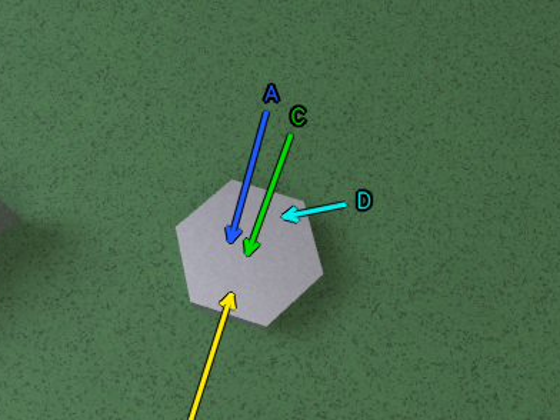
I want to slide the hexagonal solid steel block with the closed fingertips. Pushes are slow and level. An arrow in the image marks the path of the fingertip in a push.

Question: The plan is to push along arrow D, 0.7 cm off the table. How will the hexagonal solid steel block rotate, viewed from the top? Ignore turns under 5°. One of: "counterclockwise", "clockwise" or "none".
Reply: counterclockwise
